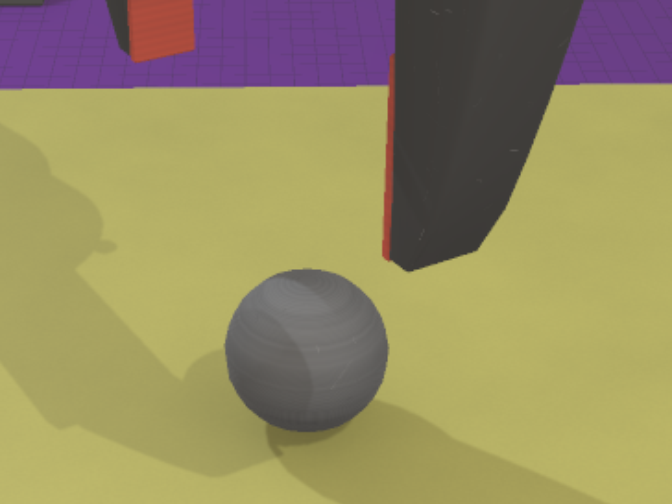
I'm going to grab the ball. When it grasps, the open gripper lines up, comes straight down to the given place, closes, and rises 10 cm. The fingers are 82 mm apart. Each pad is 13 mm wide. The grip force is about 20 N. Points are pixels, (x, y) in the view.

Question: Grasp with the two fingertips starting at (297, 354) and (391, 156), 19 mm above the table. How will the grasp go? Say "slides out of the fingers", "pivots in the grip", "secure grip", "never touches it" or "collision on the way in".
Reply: collision on the way in
